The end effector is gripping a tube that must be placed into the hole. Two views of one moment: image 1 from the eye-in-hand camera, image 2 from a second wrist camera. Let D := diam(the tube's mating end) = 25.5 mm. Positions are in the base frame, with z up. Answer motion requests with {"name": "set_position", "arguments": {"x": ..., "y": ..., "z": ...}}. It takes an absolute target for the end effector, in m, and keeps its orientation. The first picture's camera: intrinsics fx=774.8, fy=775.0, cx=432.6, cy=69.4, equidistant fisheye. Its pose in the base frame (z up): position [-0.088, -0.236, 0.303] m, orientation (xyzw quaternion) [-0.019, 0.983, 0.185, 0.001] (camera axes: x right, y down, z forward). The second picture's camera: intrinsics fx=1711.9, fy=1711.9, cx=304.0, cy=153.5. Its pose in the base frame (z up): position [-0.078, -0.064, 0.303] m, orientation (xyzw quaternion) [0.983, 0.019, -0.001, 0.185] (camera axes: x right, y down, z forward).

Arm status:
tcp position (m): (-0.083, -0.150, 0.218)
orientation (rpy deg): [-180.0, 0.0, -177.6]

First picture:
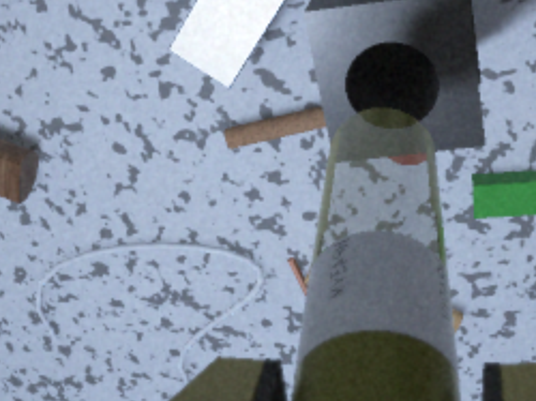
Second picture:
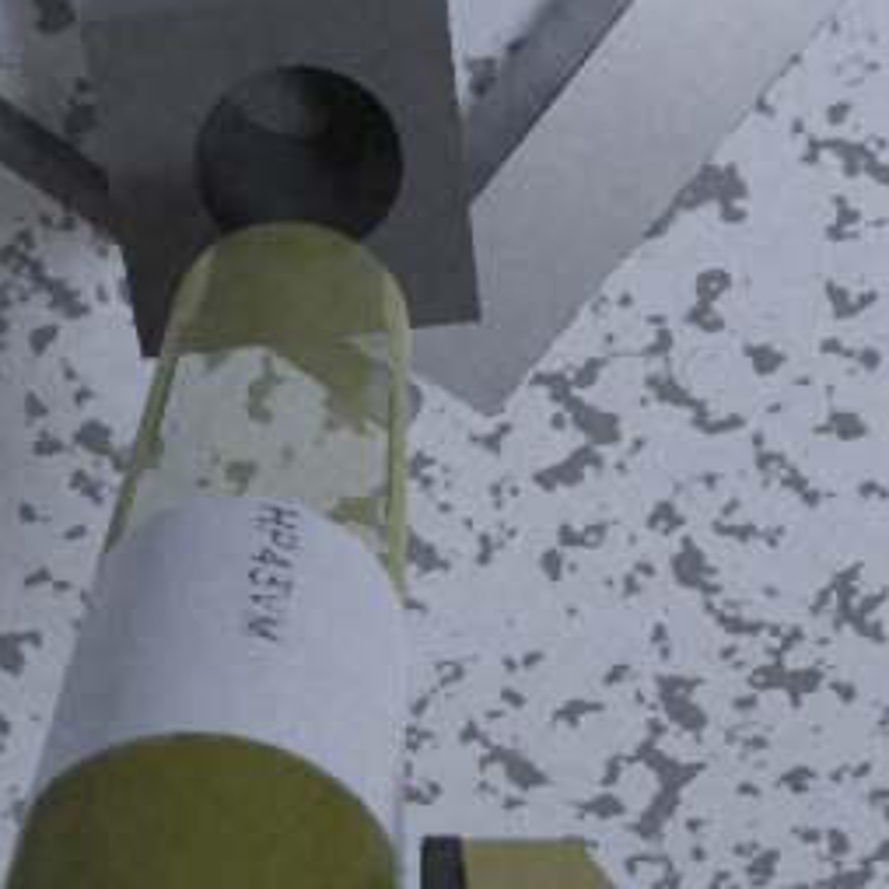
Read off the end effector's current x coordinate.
-0.083
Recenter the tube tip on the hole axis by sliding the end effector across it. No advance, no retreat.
{"name": "set_position", "arguments": {"x": -0.083, "y": -0.149, "z": 0.218}}
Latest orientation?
[-180.0, 0.0, -177.6]
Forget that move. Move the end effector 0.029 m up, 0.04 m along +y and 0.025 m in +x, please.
{"name": "set_position", "arguments": {"x": -0.058, "y": -0.110, "z": 0.247}}
